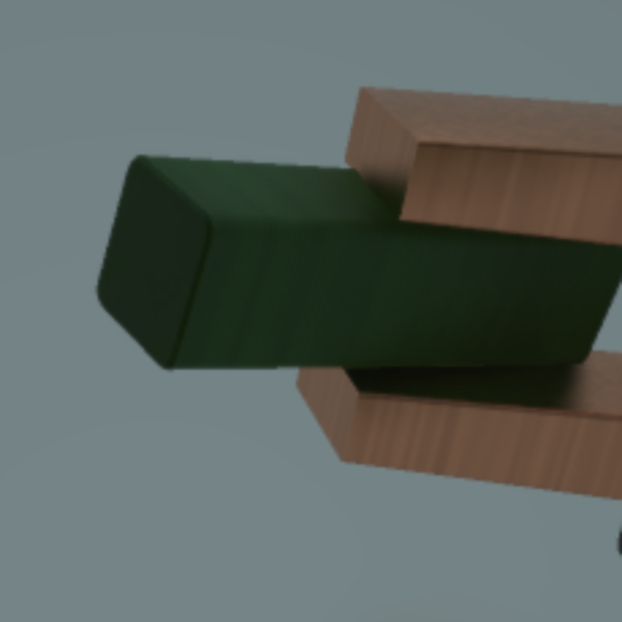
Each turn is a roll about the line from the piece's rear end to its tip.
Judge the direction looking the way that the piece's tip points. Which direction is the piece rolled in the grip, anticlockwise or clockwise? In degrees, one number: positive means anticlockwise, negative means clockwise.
7
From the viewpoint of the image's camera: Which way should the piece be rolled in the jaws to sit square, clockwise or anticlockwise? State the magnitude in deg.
anticlockwise, 7°
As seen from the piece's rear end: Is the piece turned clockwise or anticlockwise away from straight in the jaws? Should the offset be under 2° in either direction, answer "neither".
anticlockwise
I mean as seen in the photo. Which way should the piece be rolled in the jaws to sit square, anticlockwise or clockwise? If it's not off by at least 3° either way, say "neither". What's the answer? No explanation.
anticlockwise
